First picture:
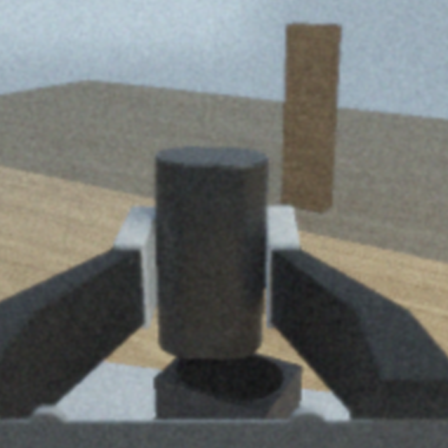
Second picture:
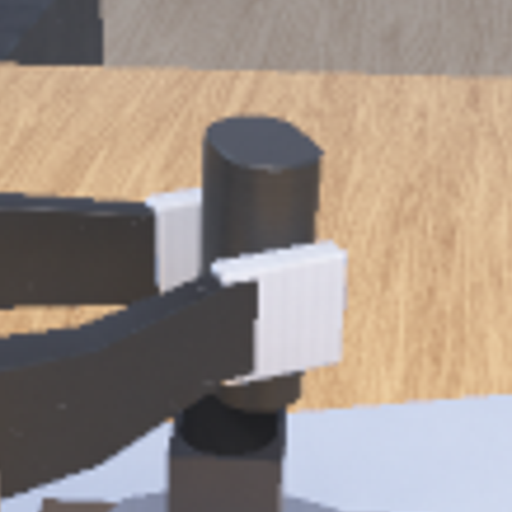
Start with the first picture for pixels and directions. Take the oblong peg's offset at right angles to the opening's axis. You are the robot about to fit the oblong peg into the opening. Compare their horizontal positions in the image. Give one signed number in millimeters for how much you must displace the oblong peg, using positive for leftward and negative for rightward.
-4.7 mm
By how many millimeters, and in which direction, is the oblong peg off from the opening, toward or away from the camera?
6.1 mm away from the camera
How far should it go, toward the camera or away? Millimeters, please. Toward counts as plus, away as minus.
+6.1 mm
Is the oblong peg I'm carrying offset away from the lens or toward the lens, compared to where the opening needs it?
It's offset away from the lens.
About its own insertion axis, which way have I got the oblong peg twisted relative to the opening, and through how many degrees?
Counterclockwise, through 26 degrees.
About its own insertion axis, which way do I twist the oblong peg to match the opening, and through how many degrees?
Clockwise, through 26 degrees.
